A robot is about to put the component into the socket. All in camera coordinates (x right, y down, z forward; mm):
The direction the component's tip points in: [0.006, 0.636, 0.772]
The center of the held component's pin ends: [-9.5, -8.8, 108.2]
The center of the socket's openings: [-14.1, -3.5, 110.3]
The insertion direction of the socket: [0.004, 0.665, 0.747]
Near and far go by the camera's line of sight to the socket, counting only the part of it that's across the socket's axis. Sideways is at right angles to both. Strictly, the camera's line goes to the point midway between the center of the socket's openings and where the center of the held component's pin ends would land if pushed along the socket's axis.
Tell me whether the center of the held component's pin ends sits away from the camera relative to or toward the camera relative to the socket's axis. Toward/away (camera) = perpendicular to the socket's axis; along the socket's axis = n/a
away
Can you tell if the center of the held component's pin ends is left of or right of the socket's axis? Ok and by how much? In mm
right, 5 mm
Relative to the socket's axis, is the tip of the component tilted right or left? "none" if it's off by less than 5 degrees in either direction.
none
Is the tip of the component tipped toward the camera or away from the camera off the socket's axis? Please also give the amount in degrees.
away, 2 degrees
